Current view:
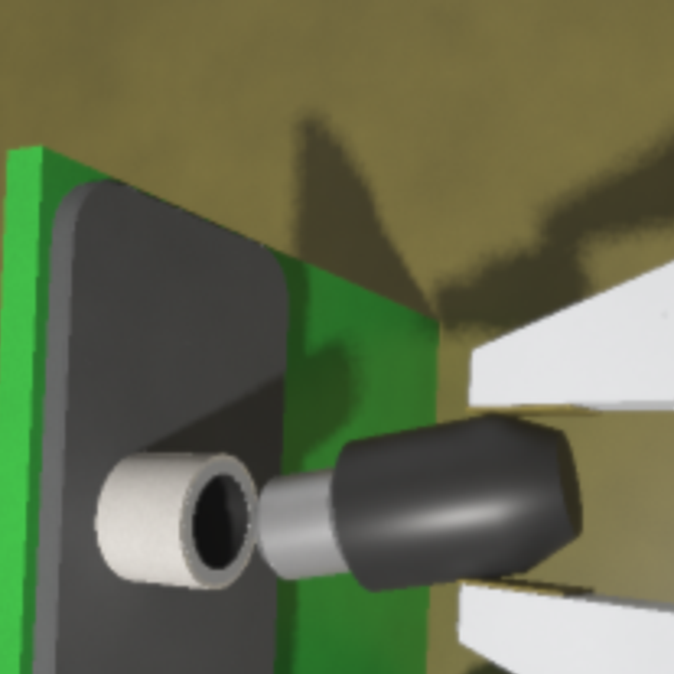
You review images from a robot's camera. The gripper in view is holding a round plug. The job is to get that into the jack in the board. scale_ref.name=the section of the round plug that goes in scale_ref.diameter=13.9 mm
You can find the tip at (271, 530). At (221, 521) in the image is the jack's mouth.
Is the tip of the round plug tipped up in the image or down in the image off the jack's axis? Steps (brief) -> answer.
Tip at (271, 530)
30 mm back along its center line: (485, 496)
If it were straight, that would be at (484, 546)
The difference has a component of 49.9 px up in the image
At about 8.23 px/mm, that's 49.9 / 8.23 = 6.1 mm
Its tail end leans asin(6.1 / 30) = 12° that way, so its tip points down in the image
Final answer: down
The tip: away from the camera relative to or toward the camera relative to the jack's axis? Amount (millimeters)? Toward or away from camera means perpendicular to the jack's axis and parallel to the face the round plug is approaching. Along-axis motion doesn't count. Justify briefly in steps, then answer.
Tip at (271, 530), jack at (221, 521)
Gap along the axis ≈ 14.3 mm
Pushed straight in, it lands at (185, 523)
Its miss has a component of 35.7 px toward the camera
Scale that way ≈ 4.09 px/mm
Offset = 35.7 / 4.09 = 8.7 mm
Final answer: toward, 8.7 mm
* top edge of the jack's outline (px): (226, 473)
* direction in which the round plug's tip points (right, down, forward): [-0.92, 0.17, 0.36]
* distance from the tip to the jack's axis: 8.8 mm
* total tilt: 12°
